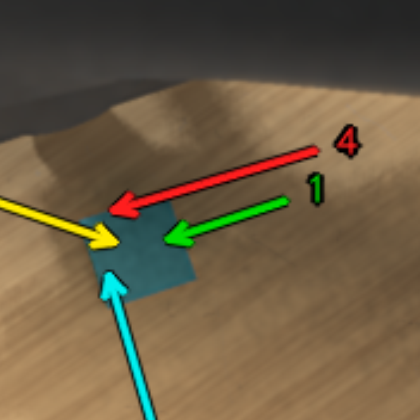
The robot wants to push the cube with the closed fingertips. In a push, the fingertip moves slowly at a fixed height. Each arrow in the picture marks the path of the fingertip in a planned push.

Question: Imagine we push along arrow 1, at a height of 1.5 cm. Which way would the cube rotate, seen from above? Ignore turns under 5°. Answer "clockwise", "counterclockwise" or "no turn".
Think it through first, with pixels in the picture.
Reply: The push goes from (284, 200) to (168, 239).
In the picture, it goes mostly left.
The center of mass is at (135, 250).
The push's line passes through the center of mass.
Pushing left, through the center of mass, slides it with almost no turn.
Answer: no turn
